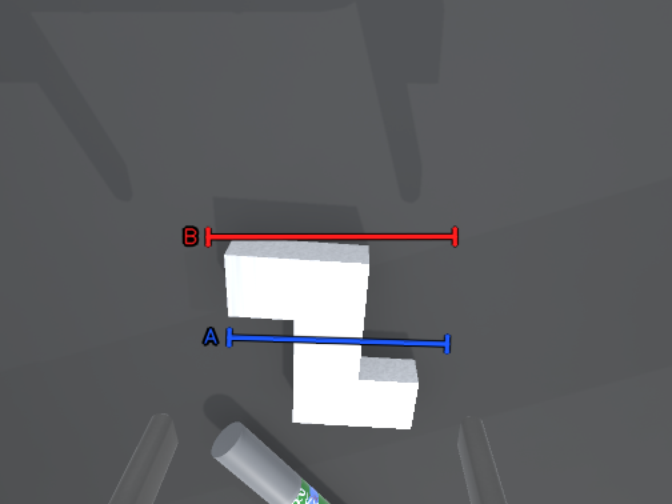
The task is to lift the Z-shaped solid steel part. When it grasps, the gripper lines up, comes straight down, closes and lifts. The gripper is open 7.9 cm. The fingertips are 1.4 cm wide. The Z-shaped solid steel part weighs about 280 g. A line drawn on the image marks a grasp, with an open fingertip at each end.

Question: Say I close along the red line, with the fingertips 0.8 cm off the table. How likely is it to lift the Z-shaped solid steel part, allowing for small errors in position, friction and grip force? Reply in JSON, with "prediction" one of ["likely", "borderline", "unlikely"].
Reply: {"prediction": "unlikely"}
